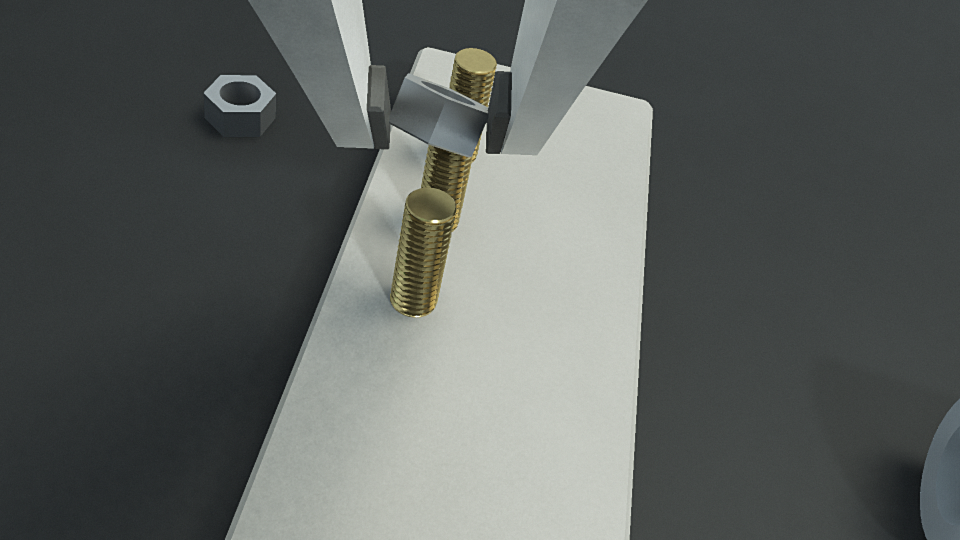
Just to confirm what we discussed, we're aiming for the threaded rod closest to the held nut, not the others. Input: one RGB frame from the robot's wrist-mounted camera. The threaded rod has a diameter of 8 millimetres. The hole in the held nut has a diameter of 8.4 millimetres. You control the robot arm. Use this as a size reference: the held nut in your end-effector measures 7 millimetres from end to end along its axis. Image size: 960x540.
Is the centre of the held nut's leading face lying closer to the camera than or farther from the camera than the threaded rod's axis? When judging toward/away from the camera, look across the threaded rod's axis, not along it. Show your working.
Bottom at (430, 137), threaded rod at (431, 203)
Gap along the axis ≈ 9.5 mm
Pushed straight on, it lands at (421, 186)
Its miss has a component of 15.4 px farther from the camera
Scale that way ≈ 4.38 px/mm
Offset = 15.4 / 4.38 = 3.5 mm
So: farther
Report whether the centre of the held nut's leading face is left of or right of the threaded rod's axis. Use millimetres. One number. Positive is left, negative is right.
1.9
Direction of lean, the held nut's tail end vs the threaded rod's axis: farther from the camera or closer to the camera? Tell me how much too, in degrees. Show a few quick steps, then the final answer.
If it were straight, the held nut would be seen about 52° from end-on
It's seen about 81° from end-on
Its tail end leans 81 - 52 = 29° farther from the camera, so its bottom points closer to the camera
So: farther, 29°
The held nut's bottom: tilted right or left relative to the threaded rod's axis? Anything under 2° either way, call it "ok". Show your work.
Bottom at (430, 137)
10 mm back along its center line: (457, 72)
If it were straight, that would be at (440, 79)
The difference has a component of 15.4 px right
At about 7.19 px/mm, that's 15.4 / 7.19 = 2.1 mm
Its tail end leans asin(2.1 / 10) = 12° that way, so its bottom points left
So: left
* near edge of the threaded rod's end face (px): (428, 220)
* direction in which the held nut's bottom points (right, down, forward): [-0.39, 0.88, 0.26]
